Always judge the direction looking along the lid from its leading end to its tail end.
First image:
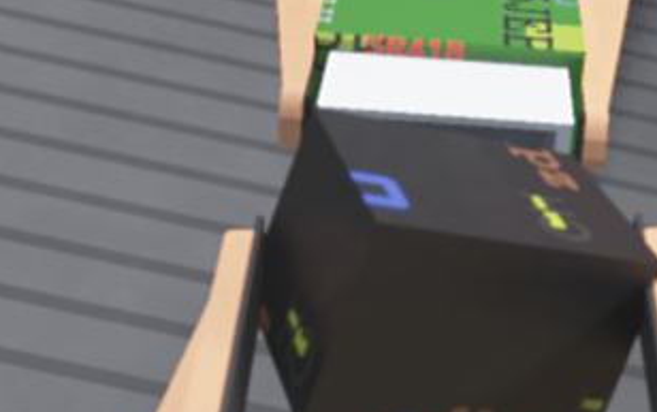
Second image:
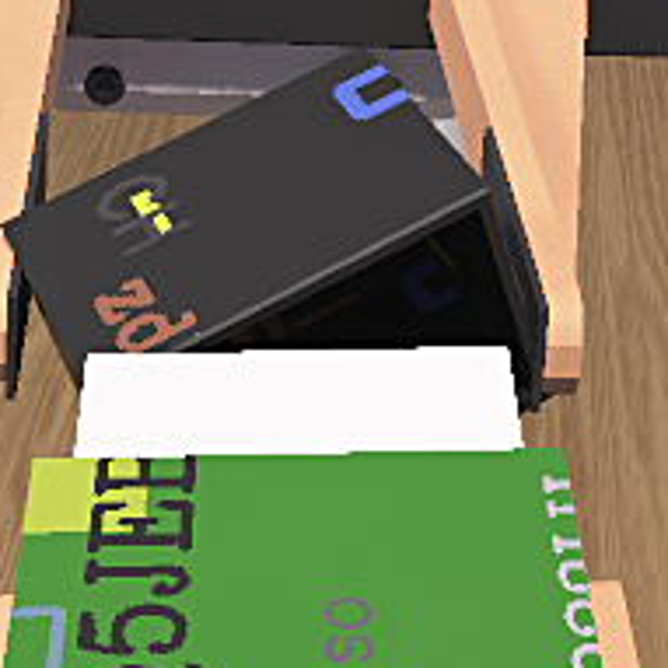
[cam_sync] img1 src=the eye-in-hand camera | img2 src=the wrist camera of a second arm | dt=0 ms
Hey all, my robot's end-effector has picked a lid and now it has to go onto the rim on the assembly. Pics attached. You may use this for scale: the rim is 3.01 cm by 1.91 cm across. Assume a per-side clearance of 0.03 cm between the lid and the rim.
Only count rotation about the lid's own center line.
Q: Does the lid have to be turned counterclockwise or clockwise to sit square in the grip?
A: Clockwise
